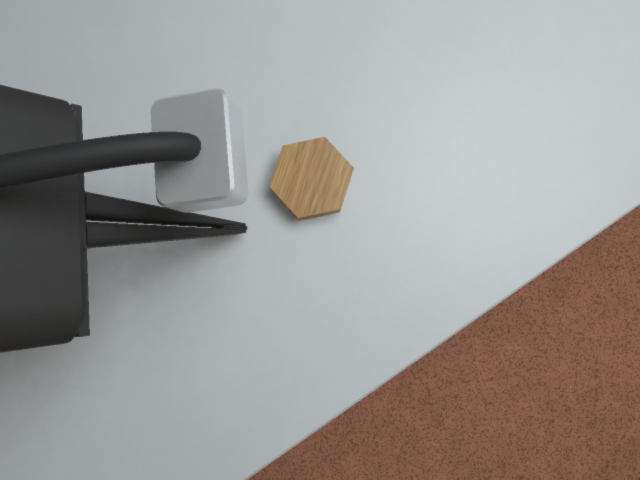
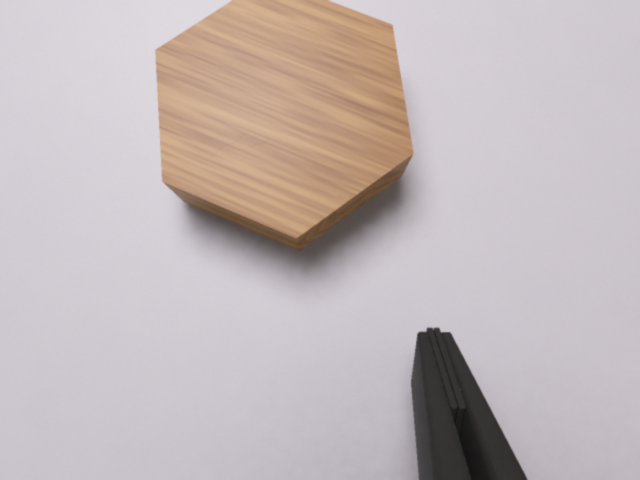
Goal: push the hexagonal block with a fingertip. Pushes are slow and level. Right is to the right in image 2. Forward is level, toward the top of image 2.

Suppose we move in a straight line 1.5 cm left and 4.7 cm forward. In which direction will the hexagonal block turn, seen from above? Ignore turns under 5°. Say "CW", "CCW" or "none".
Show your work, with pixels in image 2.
The push goes from [428, 353] to [361, 157].
In image 2, it goes mostly up.
The center of mass is at [284, 116].
The push's line passes right of the center of mass.
Pushing up, right of the center of mass, turns it counterclockwise.
Answer: CCW
